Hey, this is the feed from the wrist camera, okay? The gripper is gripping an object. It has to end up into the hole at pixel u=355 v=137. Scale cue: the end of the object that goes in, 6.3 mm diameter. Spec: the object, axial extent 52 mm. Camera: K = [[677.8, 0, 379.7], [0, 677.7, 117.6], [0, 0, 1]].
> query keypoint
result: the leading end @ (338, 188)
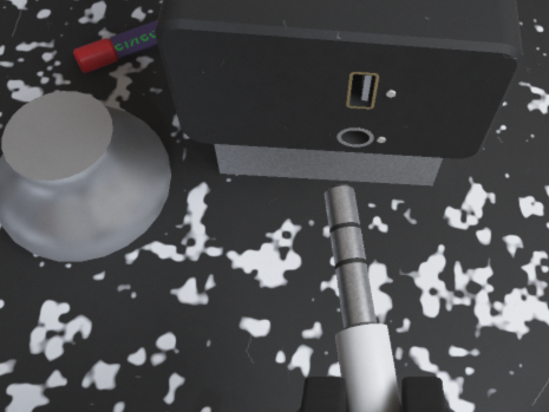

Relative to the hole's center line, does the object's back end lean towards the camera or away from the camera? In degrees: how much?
away, 2°
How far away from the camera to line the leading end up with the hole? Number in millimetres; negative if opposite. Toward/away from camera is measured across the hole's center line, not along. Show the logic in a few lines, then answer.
Leading end at (338, 188), hole at (355, 137)
Gap along the axis ≈ 19.5 mm
Pushed straight in, it lands at (342, 111)
Its miss has a component of 25.7 px towards the camera
Scale that way ≈ 2.24 px/mm
Offset = 25.7 / 2.24 = 11.5 mm
Answer: 11.5
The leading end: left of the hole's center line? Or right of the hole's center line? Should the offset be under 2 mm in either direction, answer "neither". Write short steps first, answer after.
Leading end at (338, 188), hole at (355, 137)
Gap along the axis ≈ 19.5 mm
Pushed straight in, it lands at (342, 111)
Its miss has a component of 14.2 px left
Scale that way ≈ 4.27 px/mm
Offset = 14.2 / 4.27 = 3.3 mm
Answer: left
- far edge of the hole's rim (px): (355, 144)
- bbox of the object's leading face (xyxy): [328, 183, 348, 192]
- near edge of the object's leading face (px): (338, 184)
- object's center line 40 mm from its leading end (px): (370, 386)
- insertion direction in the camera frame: [0.01, -0.84, 0.54]
